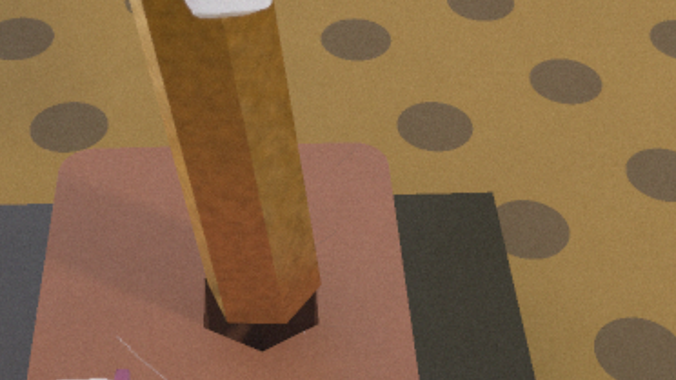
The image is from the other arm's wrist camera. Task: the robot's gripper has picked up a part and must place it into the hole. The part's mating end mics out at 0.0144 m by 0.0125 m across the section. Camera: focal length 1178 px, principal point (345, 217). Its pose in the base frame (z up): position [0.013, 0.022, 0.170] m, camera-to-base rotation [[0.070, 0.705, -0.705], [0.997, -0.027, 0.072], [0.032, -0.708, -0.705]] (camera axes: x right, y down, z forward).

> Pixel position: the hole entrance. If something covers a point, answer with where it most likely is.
(260, 300)

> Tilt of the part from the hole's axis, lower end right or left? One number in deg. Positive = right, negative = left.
7

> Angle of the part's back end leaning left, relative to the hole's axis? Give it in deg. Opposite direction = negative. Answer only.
7

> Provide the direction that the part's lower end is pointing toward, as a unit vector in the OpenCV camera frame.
[0.09, 0.68, 0.72]

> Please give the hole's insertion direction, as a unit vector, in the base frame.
[0.00, 0.00, -1.00]

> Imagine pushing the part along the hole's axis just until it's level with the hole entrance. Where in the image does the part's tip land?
(265, 300)

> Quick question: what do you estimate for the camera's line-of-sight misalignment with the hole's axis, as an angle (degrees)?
41

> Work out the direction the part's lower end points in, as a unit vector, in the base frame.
[-0.02, 0.13, -0.99]

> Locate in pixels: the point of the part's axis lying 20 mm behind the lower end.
(239, 173)

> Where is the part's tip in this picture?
(265, 287)

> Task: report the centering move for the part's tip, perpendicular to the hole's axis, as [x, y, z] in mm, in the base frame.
[0.0, -0.6, 0.0]

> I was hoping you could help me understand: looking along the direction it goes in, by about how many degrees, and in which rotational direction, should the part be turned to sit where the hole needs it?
20° clockwise

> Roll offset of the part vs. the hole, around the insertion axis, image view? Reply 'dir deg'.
ccw 20

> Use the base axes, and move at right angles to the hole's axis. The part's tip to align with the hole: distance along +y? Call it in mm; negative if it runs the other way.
-0.6

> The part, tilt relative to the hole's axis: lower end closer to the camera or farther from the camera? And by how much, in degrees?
1 degree farther
